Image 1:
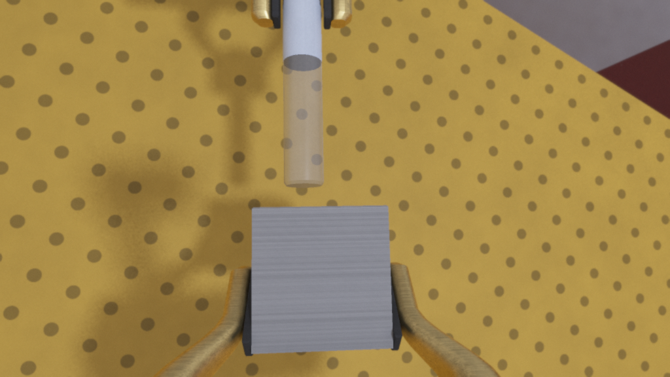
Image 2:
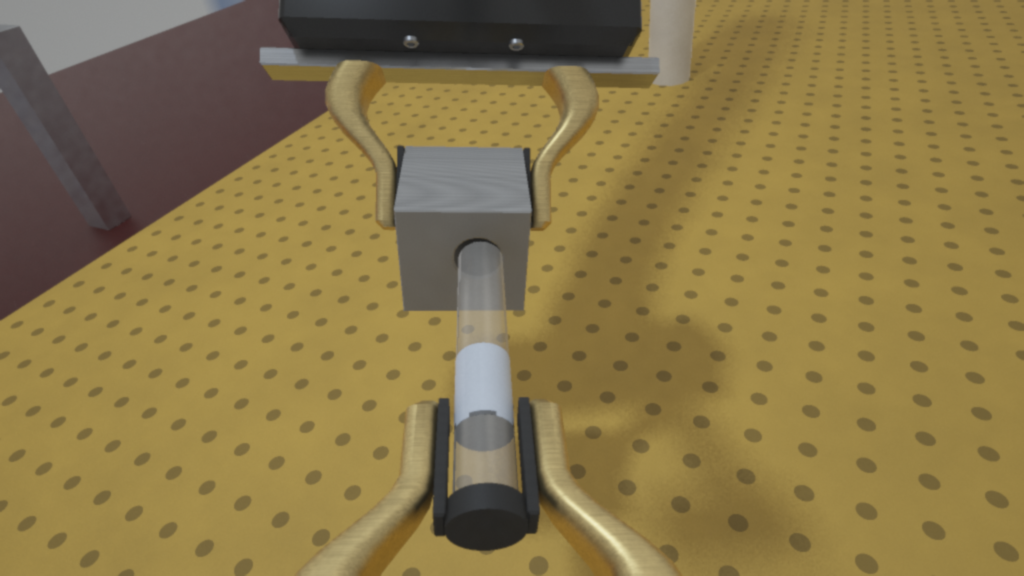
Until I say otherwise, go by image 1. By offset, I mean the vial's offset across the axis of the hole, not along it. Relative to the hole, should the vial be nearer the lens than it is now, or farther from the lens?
Farther
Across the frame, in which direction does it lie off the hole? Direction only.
left
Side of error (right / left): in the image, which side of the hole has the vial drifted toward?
Left
